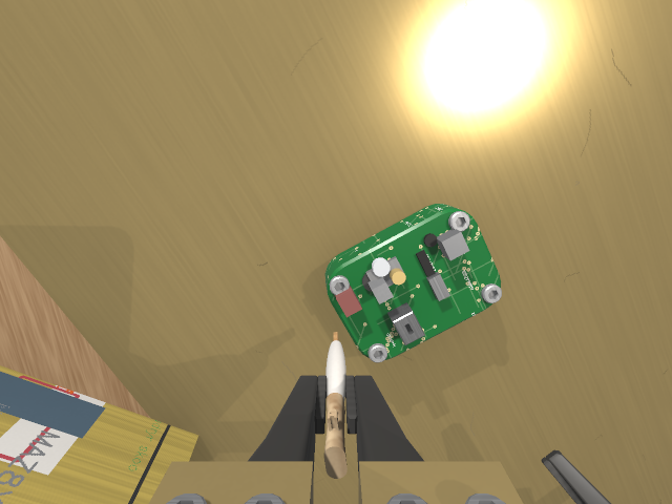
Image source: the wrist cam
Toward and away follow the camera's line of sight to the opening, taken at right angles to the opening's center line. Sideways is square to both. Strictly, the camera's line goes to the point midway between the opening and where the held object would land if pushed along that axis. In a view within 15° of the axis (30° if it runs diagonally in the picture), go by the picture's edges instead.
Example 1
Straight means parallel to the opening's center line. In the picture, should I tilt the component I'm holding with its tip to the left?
Yes

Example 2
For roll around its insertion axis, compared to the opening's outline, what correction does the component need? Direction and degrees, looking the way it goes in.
Counterclockwise 21°

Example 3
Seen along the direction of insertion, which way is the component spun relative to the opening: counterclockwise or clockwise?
It's spun clockwise.

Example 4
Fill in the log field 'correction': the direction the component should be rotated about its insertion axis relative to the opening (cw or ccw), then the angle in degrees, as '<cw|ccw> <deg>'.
ccw 21

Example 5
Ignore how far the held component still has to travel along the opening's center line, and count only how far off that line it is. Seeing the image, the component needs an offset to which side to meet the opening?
The right

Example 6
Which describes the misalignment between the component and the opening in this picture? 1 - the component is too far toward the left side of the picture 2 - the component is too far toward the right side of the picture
1

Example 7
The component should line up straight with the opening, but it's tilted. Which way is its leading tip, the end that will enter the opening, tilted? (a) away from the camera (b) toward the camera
a
